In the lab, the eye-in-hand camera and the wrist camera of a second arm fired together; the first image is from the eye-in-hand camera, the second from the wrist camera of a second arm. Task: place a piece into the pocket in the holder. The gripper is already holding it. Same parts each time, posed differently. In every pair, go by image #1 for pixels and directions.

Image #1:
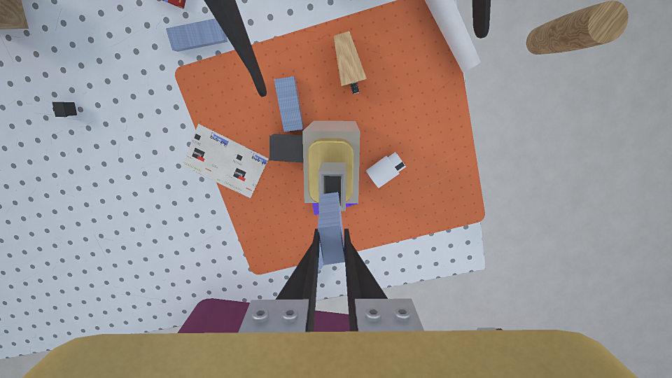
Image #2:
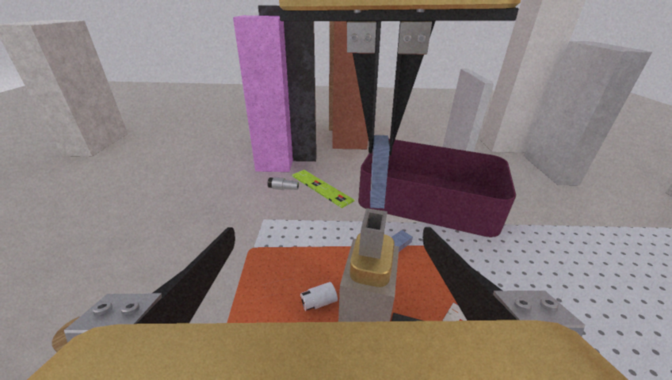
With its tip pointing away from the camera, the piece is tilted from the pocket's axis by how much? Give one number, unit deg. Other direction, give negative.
1
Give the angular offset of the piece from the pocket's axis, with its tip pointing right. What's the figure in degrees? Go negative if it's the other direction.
-2
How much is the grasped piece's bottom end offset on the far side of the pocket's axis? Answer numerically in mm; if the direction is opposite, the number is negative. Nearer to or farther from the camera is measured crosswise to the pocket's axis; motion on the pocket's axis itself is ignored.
7
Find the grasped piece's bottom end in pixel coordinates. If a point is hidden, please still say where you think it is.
x=331, y=208
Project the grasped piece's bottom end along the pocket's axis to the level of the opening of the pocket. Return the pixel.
x=332, y=200
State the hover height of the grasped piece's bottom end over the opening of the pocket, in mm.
15 mm

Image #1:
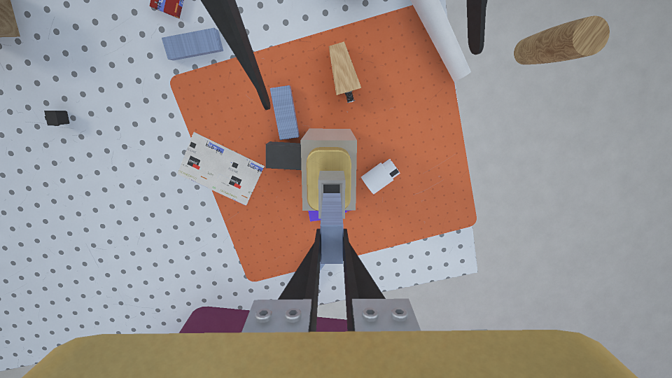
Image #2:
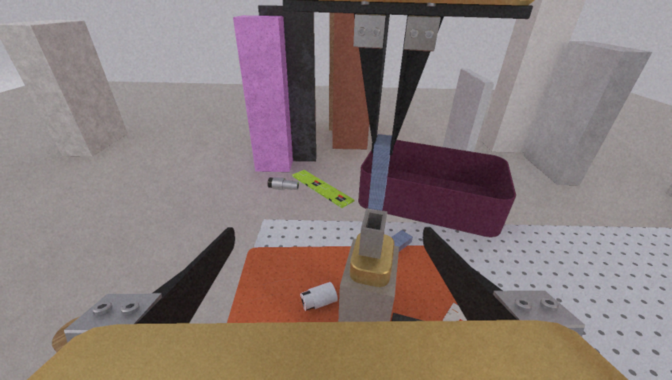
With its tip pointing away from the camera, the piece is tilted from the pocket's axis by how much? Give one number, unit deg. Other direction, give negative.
0
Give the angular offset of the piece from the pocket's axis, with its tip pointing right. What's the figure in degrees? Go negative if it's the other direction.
0
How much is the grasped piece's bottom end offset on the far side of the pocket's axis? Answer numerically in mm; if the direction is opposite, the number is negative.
0
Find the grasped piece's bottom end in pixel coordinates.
x=331, y=208
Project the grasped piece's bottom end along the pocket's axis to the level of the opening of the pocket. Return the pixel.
x=331, y=199
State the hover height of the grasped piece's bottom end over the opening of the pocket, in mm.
18 mm
